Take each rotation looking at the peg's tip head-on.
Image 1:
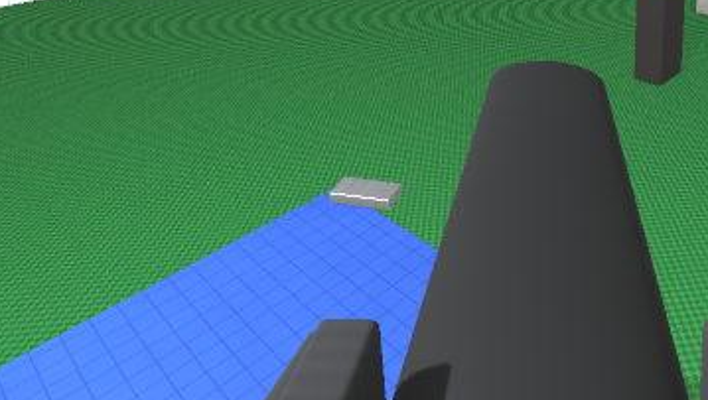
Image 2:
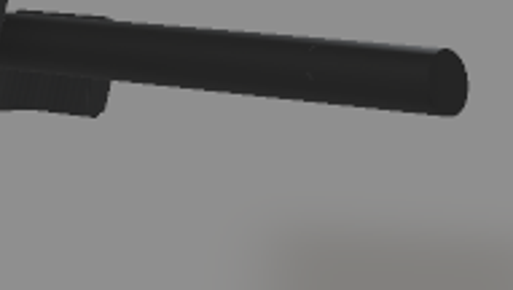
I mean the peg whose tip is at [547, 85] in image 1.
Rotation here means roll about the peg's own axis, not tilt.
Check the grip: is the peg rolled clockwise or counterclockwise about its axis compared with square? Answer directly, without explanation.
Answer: counterclockwise
